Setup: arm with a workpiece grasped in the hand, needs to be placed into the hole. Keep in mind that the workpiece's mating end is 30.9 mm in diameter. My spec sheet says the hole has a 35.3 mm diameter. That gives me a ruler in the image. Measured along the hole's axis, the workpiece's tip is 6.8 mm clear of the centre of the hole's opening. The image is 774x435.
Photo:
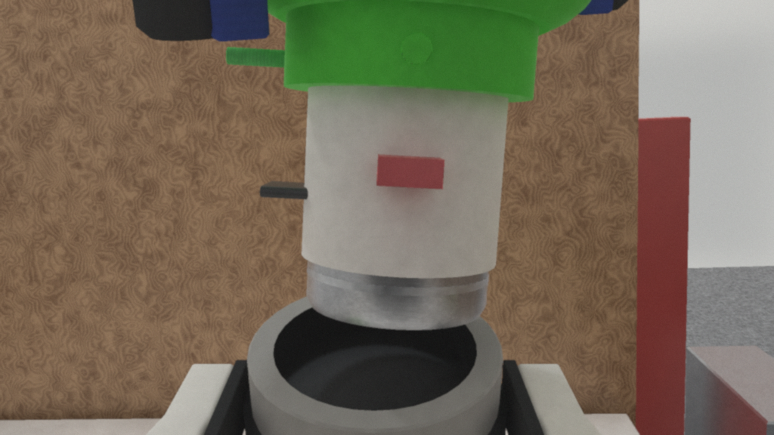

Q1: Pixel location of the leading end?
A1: [395, 304]
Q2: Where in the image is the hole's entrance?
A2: [375, 344]
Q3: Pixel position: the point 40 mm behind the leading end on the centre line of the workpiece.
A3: [409, 69]
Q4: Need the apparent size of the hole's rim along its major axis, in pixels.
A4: 204 px
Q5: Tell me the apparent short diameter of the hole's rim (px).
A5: 116 px
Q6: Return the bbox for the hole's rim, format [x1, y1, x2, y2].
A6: [273, 294, 476, 409]
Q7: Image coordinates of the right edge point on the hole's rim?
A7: [476, 344]
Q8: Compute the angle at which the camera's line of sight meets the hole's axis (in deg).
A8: 56°
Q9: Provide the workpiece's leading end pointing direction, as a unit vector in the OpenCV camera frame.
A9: [-0.05, 0.99, 0.13]
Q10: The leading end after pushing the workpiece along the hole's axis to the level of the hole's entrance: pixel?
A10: [395, 337]
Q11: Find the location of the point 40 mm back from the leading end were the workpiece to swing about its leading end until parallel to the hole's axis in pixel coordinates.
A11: [397, 73]
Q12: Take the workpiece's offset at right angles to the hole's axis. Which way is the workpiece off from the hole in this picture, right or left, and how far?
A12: Right, 3.5 mm
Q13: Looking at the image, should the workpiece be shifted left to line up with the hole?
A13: Yes
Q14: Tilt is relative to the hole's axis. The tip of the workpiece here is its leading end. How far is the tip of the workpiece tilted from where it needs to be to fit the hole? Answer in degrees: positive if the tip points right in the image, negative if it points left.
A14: -3°
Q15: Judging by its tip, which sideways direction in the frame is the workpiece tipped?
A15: Left
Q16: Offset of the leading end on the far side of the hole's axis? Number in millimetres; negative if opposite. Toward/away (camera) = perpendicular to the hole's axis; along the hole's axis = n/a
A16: 2.0
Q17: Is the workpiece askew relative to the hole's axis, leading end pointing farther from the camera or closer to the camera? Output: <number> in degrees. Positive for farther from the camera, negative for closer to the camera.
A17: -16
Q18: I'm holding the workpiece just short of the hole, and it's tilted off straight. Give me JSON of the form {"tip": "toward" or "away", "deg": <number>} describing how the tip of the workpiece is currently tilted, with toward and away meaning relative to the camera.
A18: {"tip": "toward", "deg": 16}
